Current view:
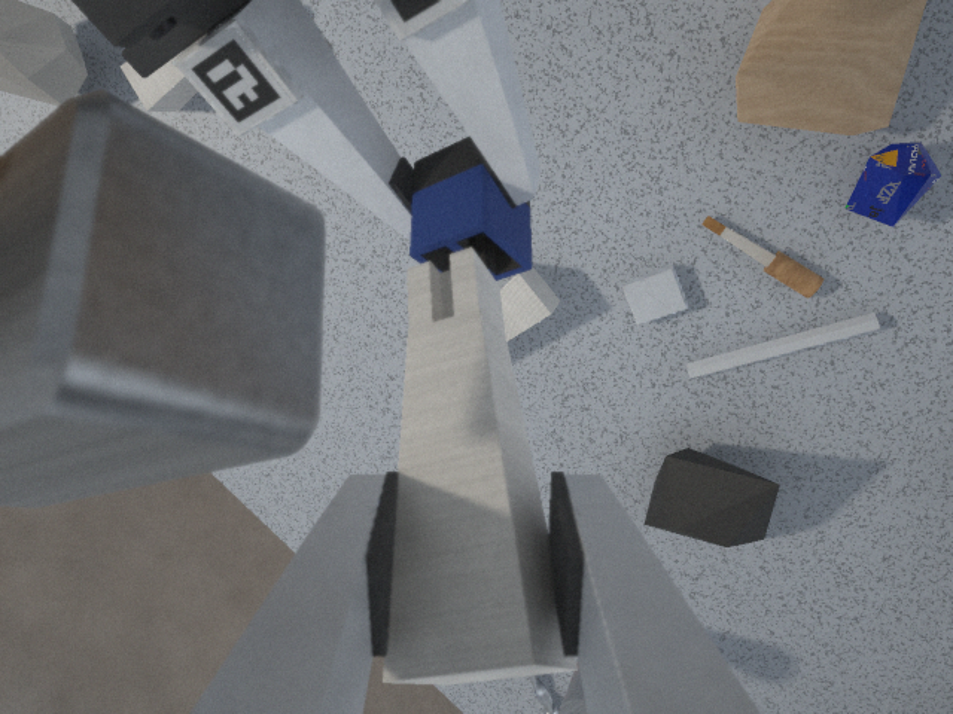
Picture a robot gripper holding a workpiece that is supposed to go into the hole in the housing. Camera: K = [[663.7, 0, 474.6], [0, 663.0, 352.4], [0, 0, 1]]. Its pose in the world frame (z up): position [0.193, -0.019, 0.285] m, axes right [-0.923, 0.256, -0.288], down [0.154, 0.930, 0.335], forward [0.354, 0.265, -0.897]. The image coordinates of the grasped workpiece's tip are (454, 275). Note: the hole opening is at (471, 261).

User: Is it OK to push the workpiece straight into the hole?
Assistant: No. Tilt the workpiece's tail end 5 degrees left and 5 degrees away from the camera, pivoting on its leading end. Twist it 11 degrees counterclockwise, as seen from its tail end. Move the workpiece 4 mm right and 7 mm away from the camera. Then guide it straight in.
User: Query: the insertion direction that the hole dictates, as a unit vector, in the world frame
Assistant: [0.00, -0.74, -0.67]
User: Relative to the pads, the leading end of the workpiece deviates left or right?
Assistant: left
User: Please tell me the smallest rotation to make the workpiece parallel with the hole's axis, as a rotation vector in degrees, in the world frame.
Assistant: [-3, 4, -5]
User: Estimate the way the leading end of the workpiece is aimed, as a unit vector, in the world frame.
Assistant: [0.11, -0.70, -0.71]
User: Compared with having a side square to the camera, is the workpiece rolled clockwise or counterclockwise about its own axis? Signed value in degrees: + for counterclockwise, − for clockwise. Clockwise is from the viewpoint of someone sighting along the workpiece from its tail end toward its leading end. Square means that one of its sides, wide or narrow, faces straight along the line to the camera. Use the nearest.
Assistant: 22
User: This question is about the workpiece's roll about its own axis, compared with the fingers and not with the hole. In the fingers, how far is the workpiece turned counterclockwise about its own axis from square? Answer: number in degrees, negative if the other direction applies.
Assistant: 23
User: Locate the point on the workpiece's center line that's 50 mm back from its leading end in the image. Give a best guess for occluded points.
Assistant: (474, 530)
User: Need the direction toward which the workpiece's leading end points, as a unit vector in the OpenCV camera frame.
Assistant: [-0.08, -0.87, 0.49]
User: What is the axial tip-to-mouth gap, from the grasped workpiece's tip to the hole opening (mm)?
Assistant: 8 mm
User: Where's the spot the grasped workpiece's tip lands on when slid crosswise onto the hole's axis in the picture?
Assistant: (471, 293)
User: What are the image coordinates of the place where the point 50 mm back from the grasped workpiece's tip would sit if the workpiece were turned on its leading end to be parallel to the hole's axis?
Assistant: (449, 536)
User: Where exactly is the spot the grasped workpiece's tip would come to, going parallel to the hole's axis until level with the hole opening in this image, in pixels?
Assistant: (454, 242)
